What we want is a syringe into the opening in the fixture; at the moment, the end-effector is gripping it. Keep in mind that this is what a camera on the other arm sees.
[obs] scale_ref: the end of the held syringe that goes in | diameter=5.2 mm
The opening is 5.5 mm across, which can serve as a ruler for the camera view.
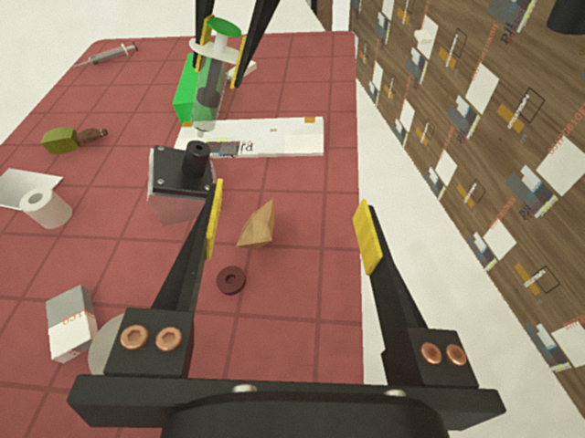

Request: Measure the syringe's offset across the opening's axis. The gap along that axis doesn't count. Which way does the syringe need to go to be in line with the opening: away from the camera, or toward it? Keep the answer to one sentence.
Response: It needs to go toward the camera.
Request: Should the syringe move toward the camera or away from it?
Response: toward
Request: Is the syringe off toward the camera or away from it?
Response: away
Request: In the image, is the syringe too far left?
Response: Yes
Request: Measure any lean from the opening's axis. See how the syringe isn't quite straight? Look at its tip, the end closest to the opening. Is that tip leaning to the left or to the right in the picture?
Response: Right
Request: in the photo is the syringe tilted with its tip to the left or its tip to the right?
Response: right
